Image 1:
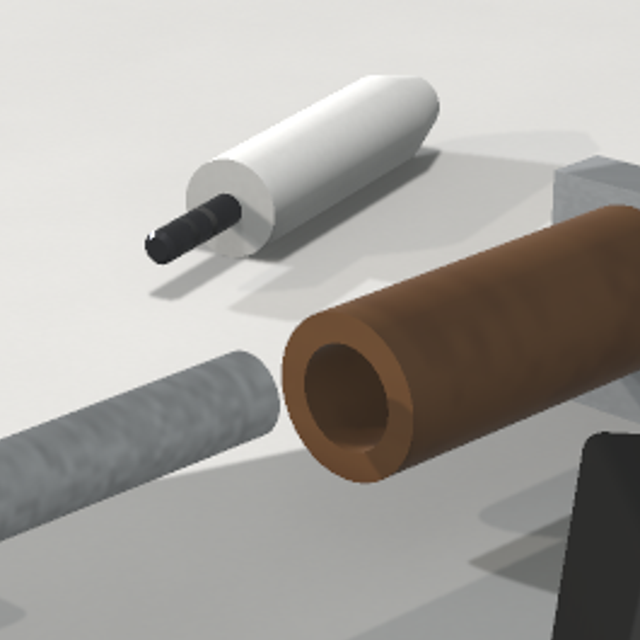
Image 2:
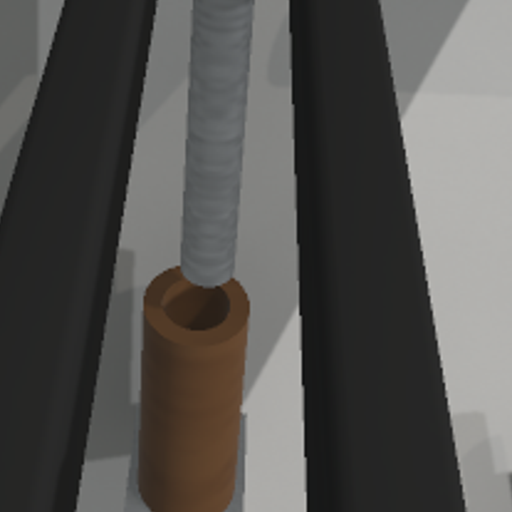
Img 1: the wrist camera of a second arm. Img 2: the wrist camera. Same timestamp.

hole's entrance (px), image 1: (345, 397)
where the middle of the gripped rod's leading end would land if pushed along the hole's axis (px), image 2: (203, 321)
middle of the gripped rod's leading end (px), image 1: (247, 393)
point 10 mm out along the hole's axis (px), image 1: (254, 434)
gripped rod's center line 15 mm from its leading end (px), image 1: (101, 450)
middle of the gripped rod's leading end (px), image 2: (207, 266)
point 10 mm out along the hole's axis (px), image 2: (199, 245)
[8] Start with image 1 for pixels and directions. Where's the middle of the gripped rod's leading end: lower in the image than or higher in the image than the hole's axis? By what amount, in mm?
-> 3 mm higher
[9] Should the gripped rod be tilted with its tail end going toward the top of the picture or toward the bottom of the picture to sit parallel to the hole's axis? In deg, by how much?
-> 0°
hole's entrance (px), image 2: (196, 303)
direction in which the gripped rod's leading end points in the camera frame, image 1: [0.81, -0.29, 0.51]
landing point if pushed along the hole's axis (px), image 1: (335, 359)
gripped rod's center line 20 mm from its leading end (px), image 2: (215, 138)
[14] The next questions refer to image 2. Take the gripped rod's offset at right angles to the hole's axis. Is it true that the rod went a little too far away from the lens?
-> No
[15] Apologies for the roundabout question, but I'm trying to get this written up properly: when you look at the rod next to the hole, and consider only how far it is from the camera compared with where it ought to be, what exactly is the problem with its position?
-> It's too close to the camera
